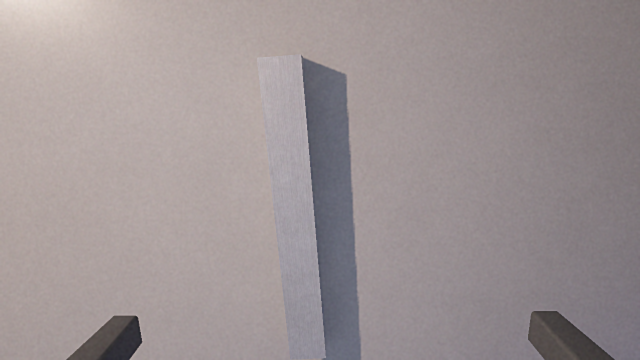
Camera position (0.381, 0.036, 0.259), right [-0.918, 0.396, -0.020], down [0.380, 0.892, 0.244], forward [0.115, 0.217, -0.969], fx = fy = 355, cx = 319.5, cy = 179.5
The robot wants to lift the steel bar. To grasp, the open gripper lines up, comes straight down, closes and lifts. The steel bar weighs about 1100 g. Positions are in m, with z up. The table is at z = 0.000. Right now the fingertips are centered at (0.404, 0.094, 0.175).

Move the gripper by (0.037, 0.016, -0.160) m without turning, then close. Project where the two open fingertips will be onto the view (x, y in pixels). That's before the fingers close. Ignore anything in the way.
(218, 222) and (363, 220)

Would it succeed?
Yes.
